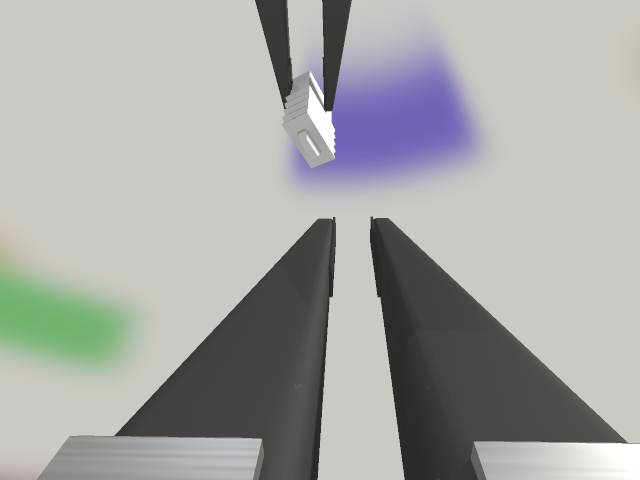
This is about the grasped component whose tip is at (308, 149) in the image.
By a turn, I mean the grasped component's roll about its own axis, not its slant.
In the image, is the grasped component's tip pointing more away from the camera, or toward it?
Toward

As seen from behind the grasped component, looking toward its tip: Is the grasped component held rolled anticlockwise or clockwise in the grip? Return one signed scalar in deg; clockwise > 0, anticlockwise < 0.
25

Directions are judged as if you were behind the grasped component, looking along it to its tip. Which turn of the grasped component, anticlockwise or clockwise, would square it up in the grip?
Anticlockwise
